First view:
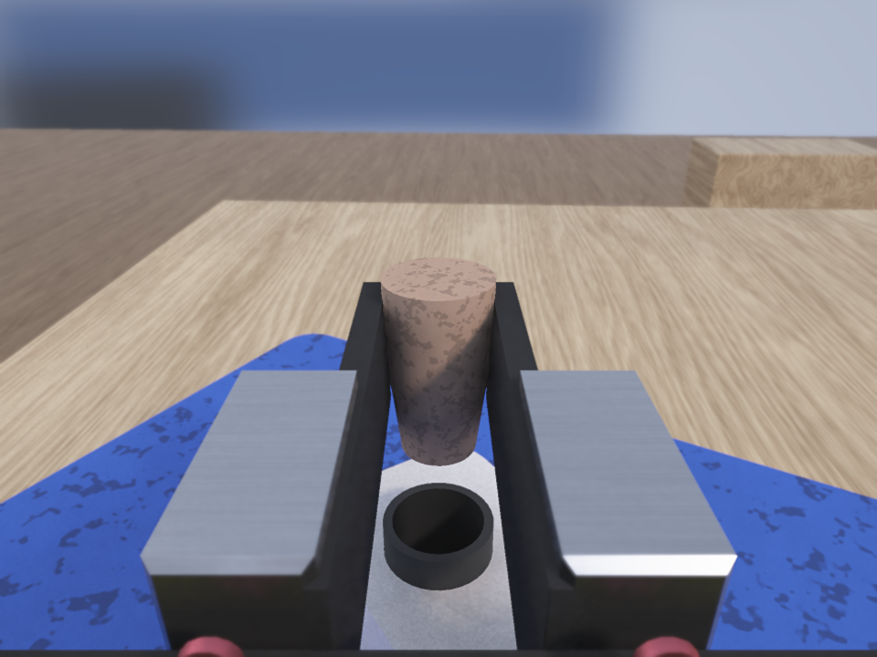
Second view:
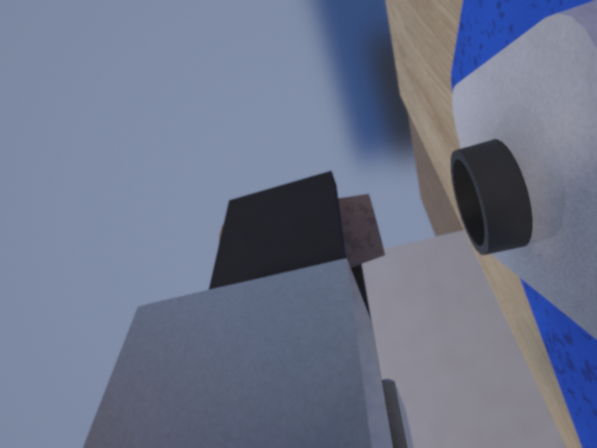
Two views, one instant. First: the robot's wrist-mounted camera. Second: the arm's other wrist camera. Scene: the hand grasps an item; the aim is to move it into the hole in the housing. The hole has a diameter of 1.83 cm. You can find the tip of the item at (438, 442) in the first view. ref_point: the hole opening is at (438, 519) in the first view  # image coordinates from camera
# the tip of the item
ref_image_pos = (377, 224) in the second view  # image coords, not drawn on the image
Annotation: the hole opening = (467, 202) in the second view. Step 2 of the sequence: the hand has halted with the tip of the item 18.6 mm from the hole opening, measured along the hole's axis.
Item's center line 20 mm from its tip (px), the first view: (438, 347)
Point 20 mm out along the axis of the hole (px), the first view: (438, 436)
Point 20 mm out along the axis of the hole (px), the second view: (370, 226)
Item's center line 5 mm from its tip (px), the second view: (354, 230)
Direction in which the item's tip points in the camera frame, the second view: [0.94, -0.25, -0.22]
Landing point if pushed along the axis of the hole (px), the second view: (467, 201)
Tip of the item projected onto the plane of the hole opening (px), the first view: (438, 518)
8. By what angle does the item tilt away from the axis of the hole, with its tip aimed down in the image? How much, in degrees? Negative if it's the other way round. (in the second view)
0
